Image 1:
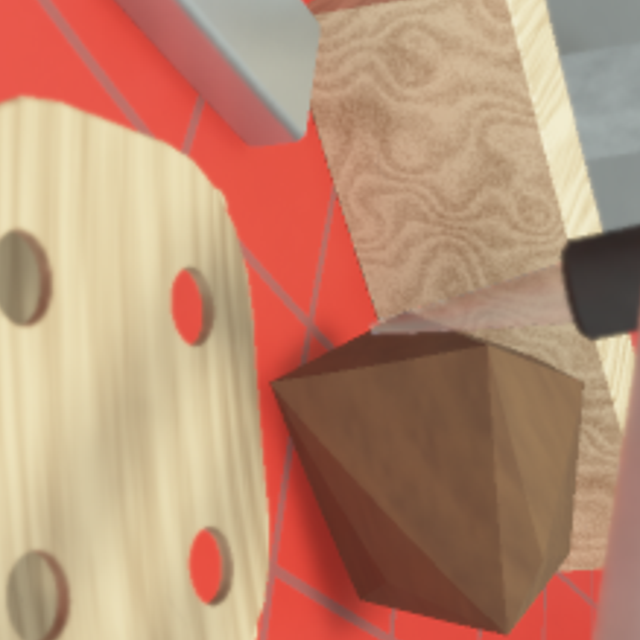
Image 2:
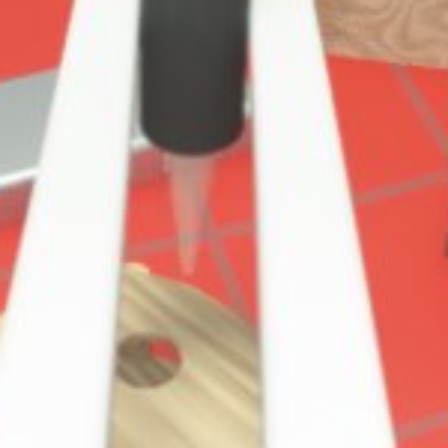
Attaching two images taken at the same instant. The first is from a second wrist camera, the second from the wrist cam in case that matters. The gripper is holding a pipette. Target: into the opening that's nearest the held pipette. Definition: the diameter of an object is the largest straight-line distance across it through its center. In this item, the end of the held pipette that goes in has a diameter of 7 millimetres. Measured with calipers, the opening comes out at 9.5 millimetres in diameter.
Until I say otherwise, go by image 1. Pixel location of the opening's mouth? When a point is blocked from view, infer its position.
(193, 306)

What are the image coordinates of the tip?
(372, 327)

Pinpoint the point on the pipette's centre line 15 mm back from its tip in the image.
(500, 305)

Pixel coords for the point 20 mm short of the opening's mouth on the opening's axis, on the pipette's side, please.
(346, 296)

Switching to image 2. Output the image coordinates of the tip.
(188, 270)

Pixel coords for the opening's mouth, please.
(146, 360)

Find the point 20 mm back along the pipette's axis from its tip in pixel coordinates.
(191, 150)

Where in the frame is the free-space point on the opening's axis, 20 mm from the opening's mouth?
(143, 276)

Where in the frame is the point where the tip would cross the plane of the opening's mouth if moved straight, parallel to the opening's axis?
(186, 358)

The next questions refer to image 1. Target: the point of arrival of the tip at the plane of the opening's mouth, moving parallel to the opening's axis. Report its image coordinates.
(213, 336)

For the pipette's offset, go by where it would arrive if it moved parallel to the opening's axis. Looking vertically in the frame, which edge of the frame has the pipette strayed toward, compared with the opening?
The bottom edge

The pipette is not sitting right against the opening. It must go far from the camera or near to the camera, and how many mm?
Near to the camera, by 3.9 mm.

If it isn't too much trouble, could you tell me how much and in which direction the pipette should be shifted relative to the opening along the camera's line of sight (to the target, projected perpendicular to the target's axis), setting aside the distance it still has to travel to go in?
3.9 mm toward the camera

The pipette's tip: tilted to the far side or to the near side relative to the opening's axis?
Near side

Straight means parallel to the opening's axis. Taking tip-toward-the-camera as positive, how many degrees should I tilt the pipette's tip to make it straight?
-6 degrees

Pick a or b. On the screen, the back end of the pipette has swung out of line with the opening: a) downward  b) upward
b

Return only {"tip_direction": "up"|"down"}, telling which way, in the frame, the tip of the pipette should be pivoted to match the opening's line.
{"tip_direction": "up"}
